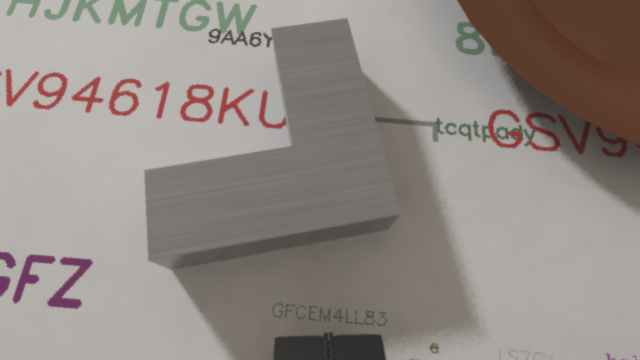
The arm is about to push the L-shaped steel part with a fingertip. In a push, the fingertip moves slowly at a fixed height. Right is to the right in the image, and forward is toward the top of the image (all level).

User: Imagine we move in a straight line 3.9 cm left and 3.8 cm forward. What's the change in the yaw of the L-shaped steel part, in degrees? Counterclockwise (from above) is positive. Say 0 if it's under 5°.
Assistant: -19

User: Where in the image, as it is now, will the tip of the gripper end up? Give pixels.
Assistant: (208, 222)

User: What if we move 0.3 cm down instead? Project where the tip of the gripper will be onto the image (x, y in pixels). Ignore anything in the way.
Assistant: (327, 346)
